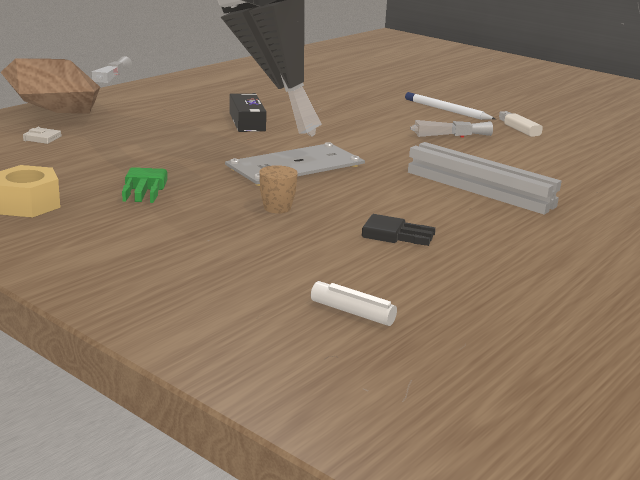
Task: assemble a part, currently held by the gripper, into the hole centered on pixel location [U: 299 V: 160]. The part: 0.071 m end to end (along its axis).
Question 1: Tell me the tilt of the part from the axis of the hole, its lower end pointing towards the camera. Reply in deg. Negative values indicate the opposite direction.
4
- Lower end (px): (312, 135)
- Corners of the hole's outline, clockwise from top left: (293, 160), (302, 158), (304, 160), (296, 161)

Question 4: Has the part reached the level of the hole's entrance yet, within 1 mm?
No
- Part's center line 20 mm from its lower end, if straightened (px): (314, 110)
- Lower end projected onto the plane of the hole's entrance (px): (311, 157)
